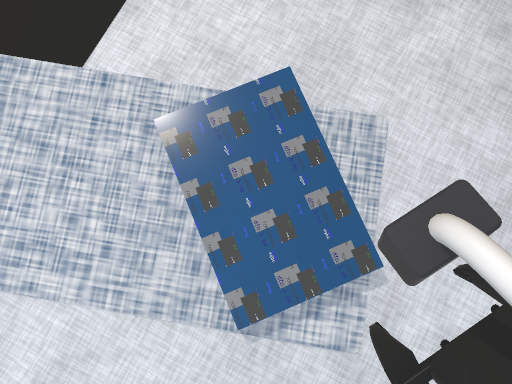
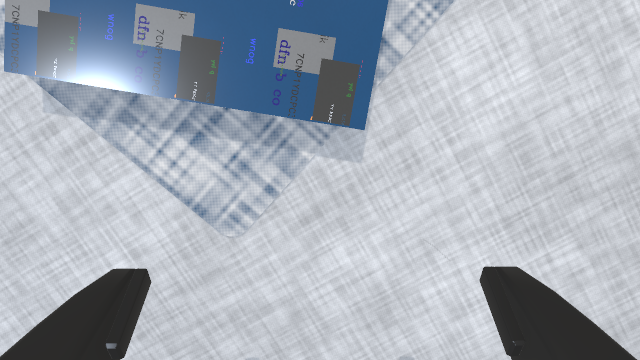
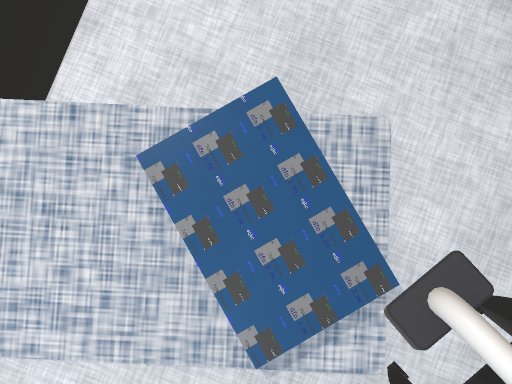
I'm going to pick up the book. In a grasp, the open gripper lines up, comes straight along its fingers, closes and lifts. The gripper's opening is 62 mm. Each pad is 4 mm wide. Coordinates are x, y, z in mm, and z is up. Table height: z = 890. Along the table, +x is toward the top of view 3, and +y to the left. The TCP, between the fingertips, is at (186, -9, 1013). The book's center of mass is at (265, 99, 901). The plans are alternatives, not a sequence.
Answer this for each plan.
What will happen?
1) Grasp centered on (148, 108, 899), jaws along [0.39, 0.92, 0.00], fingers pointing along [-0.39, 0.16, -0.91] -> It slips out of the fingers as they lift.
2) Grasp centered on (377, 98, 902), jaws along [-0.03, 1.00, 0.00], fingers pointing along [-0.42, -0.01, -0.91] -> It slips out as the fingers close.
